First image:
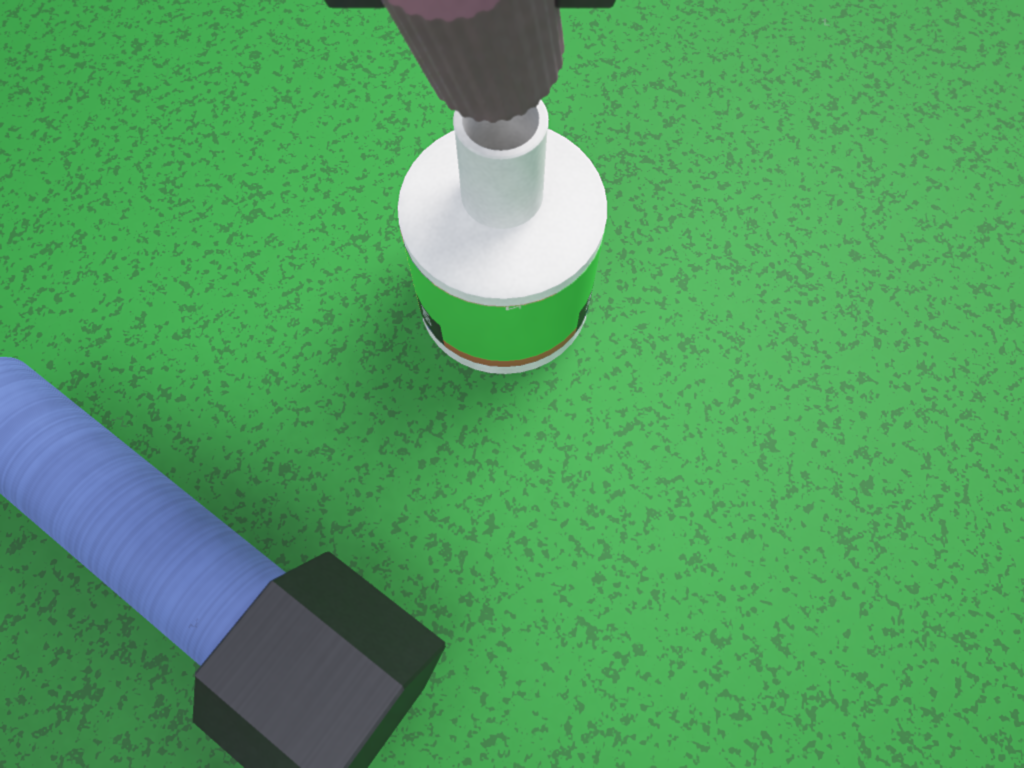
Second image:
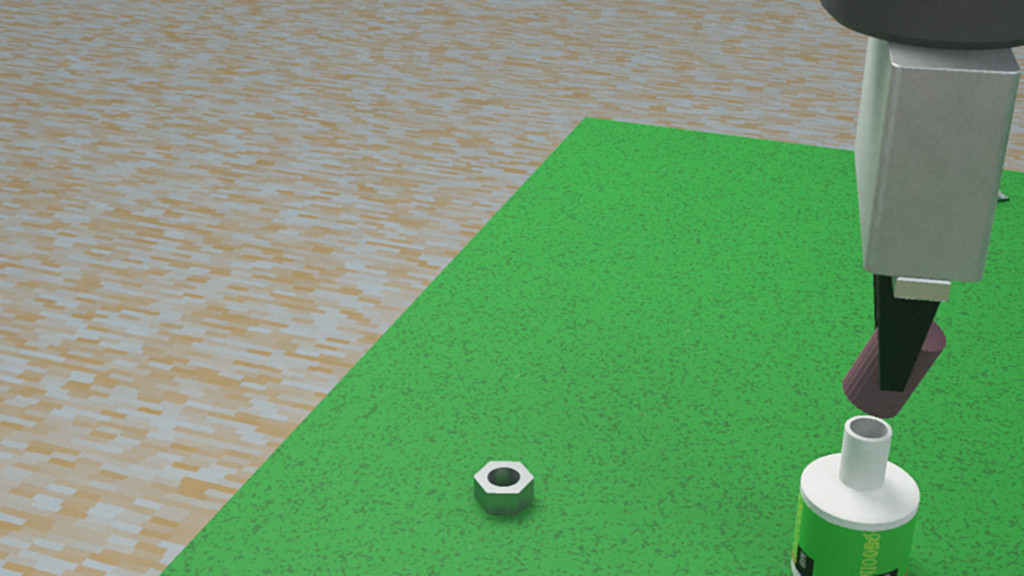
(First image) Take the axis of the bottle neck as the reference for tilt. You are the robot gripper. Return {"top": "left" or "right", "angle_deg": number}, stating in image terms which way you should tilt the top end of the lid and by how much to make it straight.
{"top": "right", "angle_deg": 8}
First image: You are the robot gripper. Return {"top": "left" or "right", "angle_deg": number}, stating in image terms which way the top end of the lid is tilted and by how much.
{"top": "left", "angle_deg": 8}
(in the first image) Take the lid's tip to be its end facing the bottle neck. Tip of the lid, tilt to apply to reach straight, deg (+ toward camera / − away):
20°
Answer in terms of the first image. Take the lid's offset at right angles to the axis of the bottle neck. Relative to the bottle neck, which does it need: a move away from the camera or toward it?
toward
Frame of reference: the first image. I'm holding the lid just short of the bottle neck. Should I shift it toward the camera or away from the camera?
I should shift it toward the camera.
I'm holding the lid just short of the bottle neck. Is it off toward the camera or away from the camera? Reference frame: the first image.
It's off away from the camera.
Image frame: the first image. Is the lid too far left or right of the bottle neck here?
left
